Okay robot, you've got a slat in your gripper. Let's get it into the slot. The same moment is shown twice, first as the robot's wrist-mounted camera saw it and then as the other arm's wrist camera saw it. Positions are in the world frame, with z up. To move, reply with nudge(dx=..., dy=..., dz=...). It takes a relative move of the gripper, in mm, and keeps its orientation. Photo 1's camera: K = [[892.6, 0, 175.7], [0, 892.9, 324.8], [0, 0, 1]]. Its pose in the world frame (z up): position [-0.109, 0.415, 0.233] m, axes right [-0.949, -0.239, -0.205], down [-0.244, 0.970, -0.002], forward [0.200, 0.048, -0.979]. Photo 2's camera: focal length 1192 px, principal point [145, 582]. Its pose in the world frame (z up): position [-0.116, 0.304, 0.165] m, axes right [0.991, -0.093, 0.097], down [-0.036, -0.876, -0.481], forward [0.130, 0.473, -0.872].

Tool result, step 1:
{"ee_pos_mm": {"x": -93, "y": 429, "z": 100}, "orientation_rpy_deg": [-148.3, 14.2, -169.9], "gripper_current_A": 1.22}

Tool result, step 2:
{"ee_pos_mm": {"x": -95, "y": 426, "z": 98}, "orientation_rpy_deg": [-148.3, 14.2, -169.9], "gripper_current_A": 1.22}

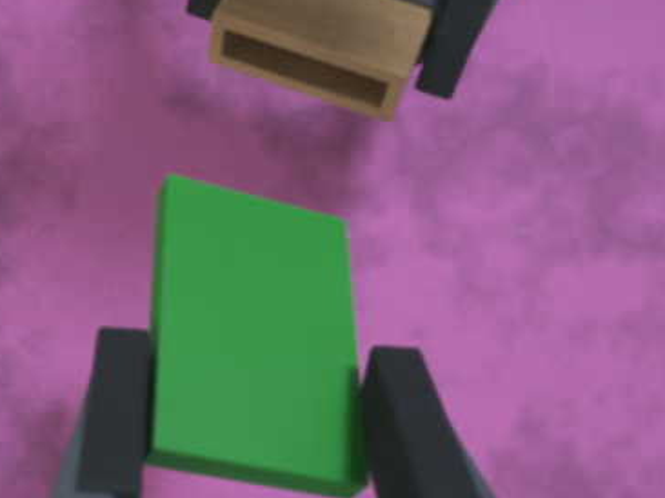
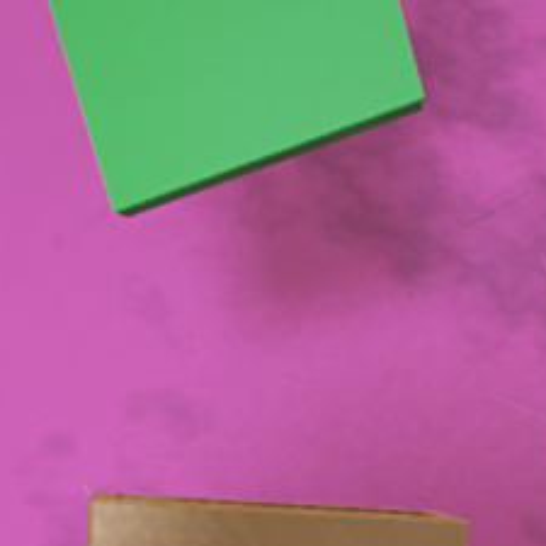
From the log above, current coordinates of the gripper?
{"x": -95, "y": 426, "z": 98}
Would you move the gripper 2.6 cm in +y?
nudge(dx=0, dy=26, dz=0)
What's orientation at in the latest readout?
[-148.3, 14.2, -169.9]
